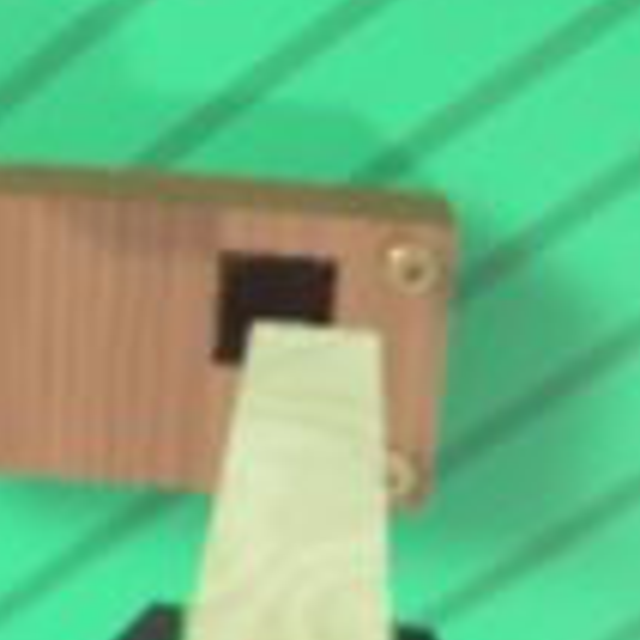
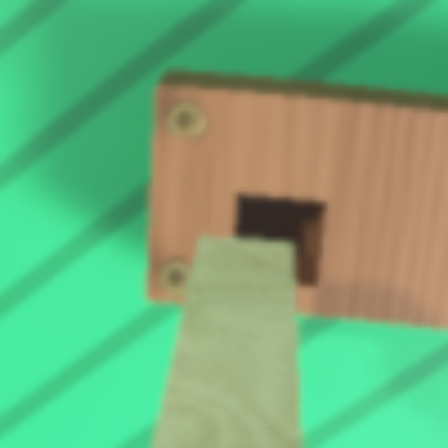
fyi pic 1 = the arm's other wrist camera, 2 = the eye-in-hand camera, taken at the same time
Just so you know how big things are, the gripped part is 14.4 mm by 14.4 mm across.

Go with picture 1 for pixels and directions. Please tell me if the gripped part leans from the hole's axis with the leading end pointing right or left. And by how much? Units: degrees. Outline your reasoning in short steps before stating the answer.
Leading end at (311, 387)
50 mm back along its center line: (295, 574)
If it were straight, that would be at (295, 574)
The difference has a component of 0.0 px left
At about 11.39 px/mm, that's 0.0 / 11.39 = 0.0 mm
Its tail end leans asin(0.0 / 50) = 0° that way
Final answer: 0°
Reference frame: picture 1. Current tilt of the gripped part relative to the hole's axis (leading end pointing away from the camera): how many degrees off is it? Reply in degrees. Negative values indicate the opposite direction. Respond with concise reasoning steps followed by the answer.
If it were straight, the gripped part would be seen about 19° from end-on
It's seen about 19° from end-on
Its tail end leans 19 - 19 = 0°
Final answer: 0
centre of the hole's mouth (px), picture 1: (275, 312)
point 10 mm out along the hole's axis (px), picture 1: (271, 335)
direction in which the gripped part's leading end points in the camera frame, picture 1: [0.15, -0.47, 0.87]
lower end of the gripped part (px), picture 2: (242, 283)
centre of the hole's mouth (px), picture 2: (277, 240)
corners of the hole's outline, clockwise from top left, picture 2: (236, 193), (327, 201), (318, 287), (229, 279)
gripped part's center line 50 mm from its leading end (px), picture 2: (230, 414)
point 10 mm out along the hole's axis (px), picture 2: (278, 256)
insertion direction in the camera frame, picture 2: [0.15, -0.47, 0.87]
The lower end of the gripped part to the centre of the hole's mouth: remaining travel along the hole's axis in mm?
Hard to tell from this far: roughly 22 to 45 mm. A closer look would settle it.
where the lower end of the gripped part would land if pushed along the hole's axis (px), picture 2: (246, 235)
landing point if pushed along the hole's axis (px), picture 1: (317, 319)
